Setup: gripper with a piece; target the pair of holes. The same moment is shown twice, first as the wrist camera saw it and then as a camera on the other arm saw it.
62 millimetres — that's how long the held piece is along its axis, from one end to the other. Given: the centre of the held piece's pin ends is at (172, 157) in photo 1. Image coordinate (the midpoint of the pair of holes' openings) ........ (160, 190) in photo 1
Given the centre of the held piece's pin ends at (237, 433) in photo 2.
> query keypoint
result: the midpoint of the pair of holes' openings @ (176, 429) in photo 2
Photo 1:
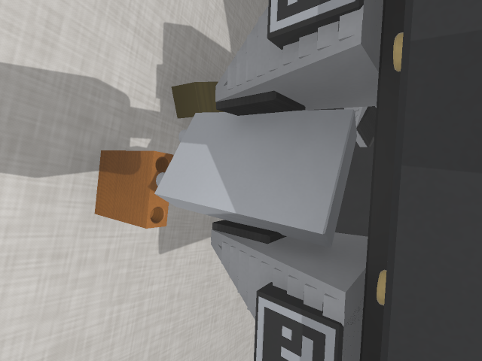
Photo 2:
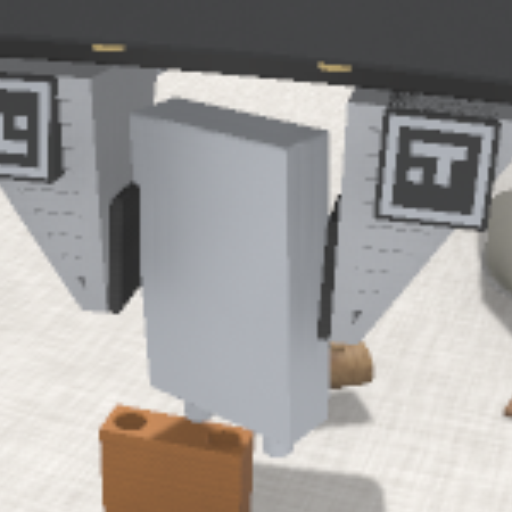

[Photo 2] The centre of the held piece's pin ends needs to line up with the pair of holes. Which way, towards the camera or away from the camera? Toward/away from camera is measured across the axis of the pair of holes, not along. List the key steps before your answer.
Photo 2: tip at (237, 433), pair of holes at (176, 429)
Photo 1: tip at (172, 157), pair of holes at (160, 190)
Let g be the gap along the axis, d the offset away from photo 2's camera, and s the offset to the right in photo 2
s ≈ 11.8 mm
In photo 2 it looks -0.7 mm out along the axis: 0.83 g + 0.56 d - 0.02 s = -0.7
In photo 1 it looks 2.4 mm out along the axis: 0.64 g - 0.72 d - 0.28 s = 2.4
Solving: g = 3.0 mm, d = -5.3 mm
=> away
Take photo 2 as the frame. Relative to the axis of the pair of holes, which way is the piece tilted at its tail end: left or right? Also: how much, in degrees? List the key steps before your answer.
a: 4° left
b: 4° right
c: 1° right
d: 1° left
Tip at (237, 433)
50 mm back along its center line: (228, 187)
If it were straight, that would be at (246, 186)
The difference has a component of 18.4 px left
At about 5.93 px/mm, that's 18.4 / 5.93 = 3.1 mm
Its tail end leans asin(3.1 / 50) = 4° that way, so its tip points right
=> a
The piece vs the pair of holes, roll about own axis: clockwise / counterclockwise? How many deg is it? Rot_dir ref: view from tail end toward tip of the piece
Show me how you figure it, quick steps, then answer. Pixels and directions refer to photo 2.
Across its tip, its midline runs from (189, 411) to (290, 456)
Matched to the pair of holes, that would run from (175, 424) to (301, 441)
So it's rolled about 24° clockwise
=> clockwise, 24°
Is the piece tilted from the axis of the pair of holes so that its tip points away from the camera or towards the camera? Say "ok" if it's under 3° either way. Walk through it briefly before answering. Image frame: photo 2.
Tip at (237, 433)
50 mm back along its center line: (228, 187)
If it were straight, that would be at (246, 186)
The difference has a component of 0.7 px towards the camera
At about 2.13 px/mm, that's 0.7 / 2.13 = 0.3 mm
Its tail end leans asin(0.3 / 50) = 0° that way
=> ok
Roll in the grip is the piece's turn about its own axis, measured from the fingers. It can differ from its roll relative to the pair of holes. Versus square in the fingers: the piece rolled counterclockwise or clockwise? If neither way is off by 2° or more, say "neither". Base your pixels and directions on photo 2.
clockwise
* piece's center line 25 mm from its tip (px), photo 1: (225, 163)
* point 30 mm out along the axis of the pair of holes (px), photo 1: (222, 198)
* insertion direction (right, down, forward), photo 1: [-0.83, -0.07, 0.56]
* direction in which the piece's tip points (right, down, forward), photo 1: [-0.83, -0.13, 0.54]
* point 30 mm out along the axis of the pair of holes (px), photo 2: (176, 292)
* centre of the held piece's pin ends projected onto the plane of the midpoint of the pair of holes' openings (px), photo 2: (237, 446)
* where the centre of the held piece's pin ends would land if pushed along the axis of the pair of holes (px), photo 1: (167, 157)
